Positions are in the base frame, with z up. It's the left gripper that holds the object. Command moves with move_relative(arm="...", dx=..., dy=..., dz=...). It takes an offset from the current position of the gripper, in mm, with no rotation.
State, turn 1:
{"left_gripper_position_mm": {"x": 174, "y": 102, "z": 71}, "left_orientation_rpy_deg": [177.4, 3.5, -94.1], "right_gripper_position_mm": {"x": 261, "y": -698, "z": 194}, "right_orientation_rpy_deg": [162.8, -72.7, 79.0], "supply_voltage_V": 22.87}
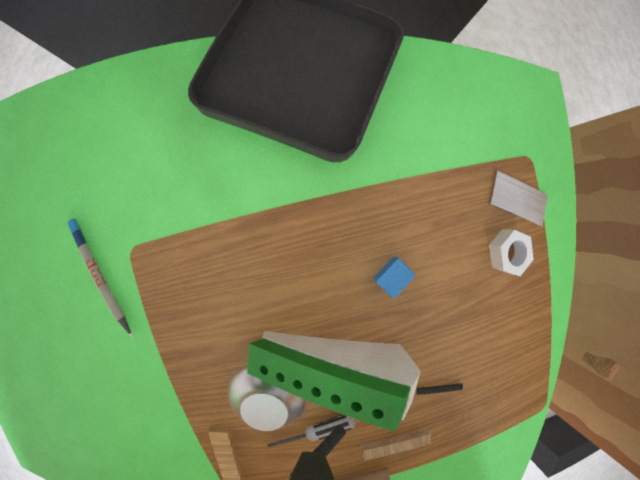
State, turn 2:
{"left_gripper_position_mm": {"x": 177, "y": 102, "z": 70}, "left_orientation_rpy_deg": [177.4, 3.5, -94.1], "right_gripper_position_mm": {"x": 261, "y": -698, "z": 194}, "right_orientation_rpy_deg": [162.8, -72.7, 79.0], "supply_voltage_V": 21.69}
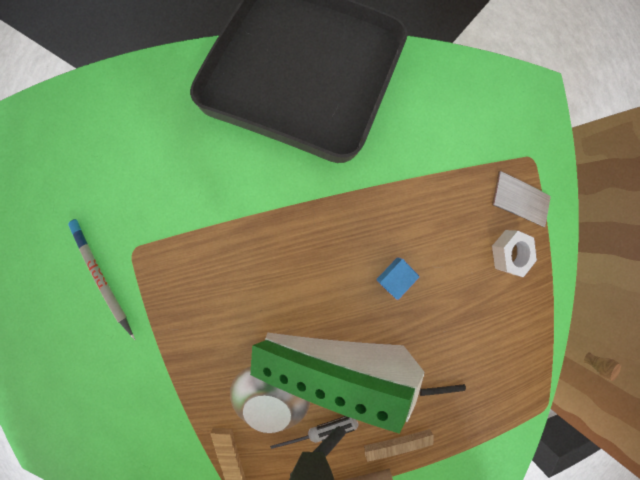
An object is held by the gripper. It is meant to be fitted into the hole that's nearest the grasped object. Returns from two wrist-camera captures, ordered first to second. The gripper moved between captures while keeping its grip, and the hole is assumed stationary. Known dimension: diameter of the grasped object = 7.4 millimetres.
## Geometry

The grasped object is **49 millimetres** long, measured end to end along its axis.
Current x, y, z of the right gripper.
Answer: {"x": 261, "y": -698, "z": 194}

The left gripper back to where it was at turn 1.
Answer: move_relative(arm="left", dx=-3, dy=0, dz=1)
